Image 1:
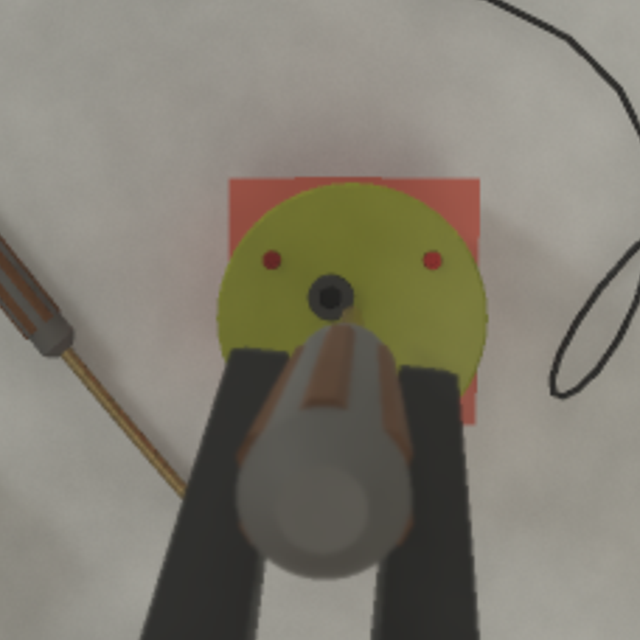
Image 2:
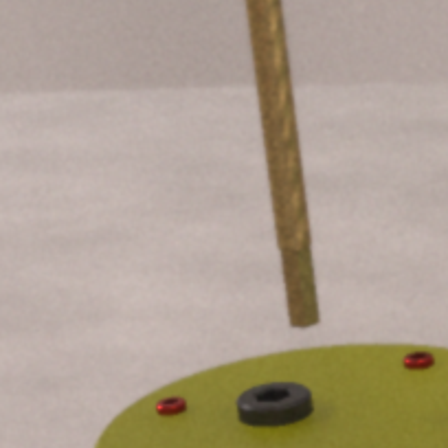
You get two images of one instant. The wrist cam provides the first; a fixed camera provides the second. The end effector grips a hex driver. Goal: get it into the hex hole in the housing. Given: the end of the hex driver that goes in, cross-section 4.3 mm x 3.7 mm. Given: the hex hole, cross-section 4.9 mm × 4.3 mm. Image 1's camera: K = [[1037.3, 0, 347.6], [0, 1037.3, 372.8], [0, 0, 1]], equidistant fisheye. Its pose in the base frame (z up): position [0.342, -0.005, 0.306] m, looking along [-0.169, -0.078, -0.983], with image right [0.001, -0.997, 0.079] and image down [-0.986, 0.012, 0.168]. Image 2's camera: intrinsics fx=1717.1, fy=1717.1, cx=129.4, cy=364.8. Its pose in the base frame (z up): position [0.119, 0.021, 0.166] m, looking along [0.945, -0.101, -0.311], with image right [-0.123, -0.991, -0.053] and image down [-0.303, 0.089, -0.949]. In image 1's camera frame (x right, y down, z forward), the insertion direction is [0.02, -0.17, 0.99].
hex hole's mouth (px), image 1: [330, 298]
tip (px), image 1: [352, 315]
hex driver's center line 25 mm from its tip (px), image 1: [350, 329]
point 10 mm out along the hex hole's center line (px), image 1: [329, 303]
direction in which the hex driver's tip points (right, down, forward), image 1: [0.02, -0.15, 0.99]
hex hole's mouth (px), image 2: [273, 394]
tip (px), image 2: [304, 323]
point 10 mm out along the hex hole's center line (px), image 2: [263, 319]
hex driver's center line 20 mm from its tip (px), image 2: [284, 165]
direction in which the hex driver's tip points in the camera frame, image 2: [0.15, 0.94, 0.30]
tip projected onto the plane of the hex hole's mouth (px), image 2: [313, 394]
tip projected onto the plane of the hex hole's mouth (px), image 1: [353, 310]
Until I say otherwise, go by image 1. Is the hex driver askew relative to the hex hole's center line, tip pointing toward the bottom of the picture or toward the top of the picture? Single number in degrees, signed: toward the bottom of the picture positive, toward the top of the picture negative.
1
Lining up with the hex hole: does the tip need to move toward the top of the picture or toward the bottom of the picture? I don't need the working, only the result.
up
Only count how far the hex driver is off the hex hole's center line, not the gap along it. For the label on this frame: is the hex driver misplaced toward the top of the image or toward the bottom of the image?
Bottom
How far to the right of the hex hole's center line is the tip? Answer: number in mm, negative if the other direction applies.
4.6
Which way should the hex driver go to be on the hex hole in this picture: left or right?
left
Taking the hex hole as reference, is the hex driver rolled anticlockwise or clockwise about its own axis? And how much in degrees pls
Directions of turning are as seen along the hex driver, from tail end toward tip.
Hard to tell from this view: probably between 34 degrees clockwise and 2 degrees clockwise. I'd look again from closer, or from another side.
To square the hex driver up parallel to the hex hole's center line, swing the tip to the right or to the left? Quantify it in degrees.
0 degrees
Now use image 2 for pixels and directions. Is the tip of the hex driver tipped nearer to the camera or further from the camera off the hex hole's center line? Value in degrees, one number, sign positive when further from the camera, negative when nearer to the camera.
-1
